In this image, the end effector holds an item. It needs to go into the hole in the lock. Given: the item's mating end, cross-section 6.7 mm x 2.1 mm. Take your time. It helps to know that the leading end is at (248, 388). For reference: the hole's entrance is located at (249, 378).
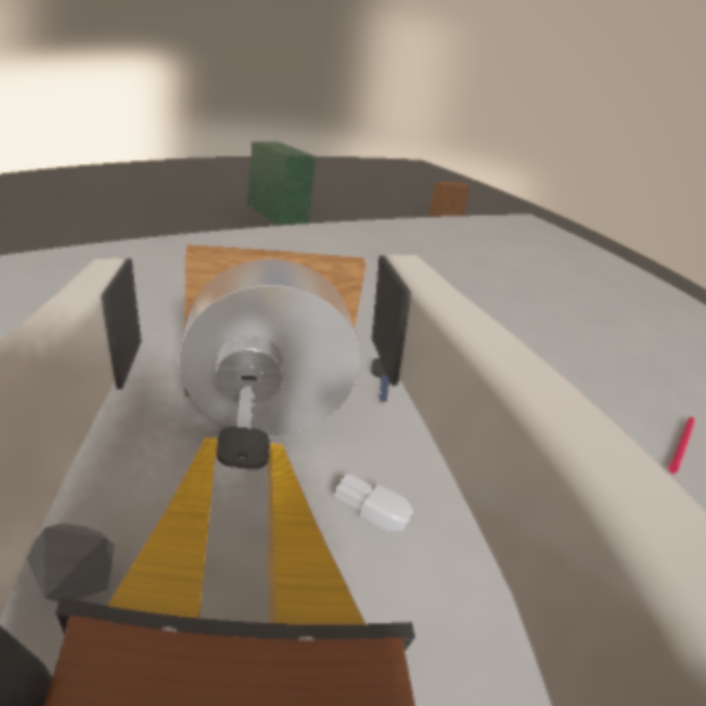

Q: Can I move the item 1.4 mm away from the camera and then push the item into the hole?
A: Not yet. That move goes the wrong way. Shift the item 1.4 mm toward the camera. Then slide it straight in.
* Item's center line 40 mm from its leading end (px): (242, 449)
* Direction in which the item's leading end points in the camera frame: [0.05, -0.47, 0.88]
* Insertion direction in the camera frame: [0.01, -0.48, 0.88]
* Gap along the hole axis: 5.9 mm
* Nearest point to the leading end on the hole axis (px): (248, 385)
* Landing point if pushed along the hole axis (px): (248, 380)
